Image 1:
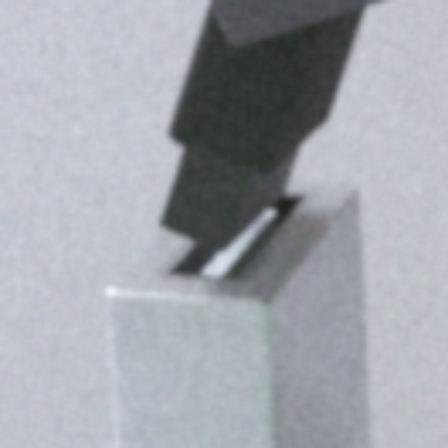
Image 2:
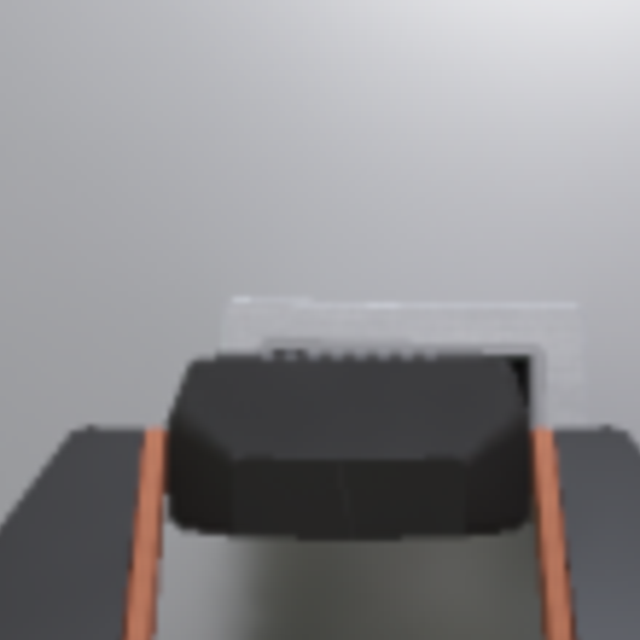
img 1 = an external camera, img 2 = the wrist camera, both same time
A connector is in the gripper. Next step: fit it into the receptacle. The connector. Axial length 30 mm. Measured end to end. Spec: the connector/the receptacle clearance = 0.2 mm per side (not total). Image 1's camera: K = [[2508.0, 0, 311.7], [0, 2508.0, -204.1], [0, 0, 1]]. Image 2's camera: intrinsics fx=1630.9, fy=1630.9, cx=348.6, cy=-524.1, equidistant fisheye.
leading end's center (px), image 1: (223, 210)

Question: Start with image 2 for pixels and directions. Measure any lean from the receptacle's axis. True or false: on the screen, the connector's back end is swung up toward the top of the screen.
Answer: False

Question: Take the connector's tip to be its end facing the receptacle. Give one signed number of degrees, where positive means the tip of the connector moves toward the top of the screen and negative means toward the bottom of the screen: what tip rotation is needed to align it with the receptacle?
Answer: -19
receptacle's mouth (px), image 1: (239, 233)
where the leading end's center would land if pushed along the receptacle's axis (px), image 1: (225, 248)
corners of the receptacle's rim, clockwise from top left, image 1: (241, 192), (306, 195), (237, 280), (166, 275)

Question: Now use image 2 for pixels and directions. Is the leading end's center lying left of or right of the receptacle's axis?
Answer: left
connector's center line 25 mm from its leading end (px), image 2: (349, 478)

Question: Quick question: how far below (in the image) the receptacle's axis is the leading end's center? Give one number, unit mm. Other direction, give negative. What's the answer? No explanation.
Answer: -0.3
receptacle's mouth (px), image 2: (399, 392)
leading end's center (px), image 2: (349, 387)
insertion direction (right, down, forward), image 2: [0.10, 0.57, 0.82]
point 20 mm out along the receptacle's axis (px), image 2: (381, 381)

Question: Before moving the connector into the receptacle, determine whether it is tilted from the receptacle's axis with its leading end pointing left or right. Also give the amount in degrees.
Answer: left, 6 degrees
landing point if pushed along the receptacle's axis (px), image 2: (353, 389)
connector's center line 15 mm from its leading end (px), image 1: (269, 72)
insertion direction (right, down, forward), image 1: [0.04, 0.98, 0.18]
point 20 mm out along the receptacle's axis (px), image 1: (229, 43)
